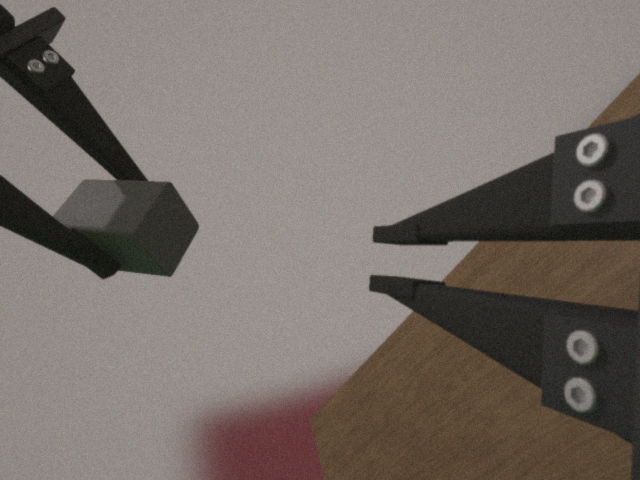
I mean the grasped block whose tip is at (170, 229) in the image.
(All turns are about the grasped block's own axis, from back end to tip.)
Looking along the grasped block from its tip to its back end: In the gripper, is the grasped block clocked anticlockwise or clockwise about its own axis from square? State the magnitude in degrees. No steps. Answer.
Anticlockwise, 4.8 degrees
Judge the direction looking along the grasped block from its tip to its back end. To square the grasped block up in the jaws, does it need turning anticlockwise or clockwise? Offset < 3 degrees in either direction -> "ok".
Clockwise
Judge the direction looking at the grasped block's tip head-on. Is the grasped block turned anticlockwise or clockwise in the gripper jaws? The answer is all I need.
Anticlockwise
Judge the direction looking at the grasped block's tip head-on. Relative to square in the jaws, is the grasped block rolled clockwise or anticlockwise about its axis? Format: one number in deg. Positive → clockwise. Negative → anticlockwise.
-4.8
